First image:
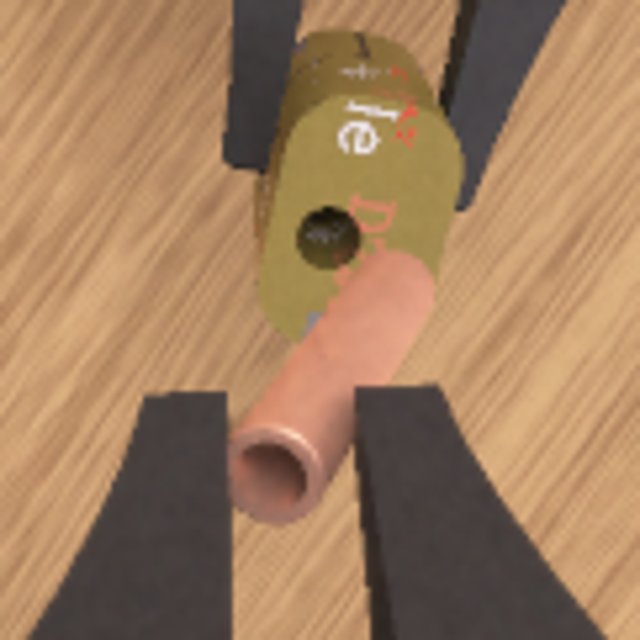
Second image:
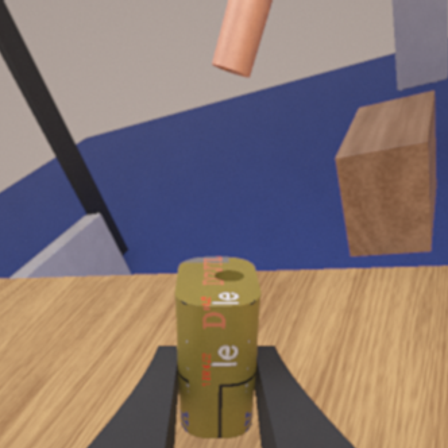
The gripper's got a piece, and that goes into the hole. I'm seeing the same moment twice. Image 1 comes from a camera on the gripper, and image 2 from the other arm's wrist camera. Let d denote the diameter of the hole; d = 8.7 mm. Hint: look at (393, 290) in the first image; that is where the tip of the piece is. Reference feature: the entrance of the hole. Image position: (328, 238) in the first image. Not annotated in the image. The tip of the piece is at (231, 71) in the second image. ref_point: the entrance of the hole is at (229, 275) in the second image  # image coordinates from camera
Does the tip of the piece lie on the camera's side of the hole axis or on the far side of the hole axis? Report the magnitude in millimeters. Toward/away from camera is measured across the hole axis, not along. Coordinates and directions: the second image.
camera's side, 12 mm
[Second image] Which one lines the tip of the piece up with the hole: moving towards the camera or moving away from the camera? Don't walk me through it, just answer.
away
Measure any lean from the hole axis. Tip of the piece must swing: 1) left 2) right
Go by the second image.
2
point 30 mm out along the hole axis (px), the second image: (232, 168)
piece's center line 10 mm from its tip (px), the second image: (246, 16)
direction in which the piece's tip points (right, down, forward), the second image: [-0.29, 0.86, 0.42]
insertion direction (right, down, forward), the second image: [0.00, 0.87, 0.49]
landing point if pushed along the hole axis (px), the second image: (225, 292)
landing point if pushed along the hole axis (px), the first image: (358, 157)
